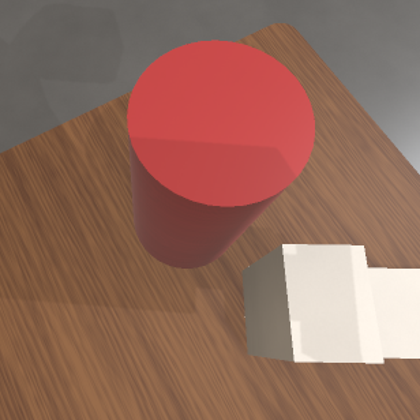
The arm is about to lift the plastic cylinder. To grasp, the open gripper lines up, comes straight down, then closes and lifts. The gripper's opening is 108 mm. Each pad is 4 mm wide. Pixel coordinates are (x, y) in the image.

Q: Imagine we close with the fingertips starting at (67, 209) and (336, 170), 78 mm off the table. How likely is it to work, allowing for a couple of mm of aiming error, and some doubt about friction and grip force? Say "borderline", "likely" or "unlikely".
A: likely
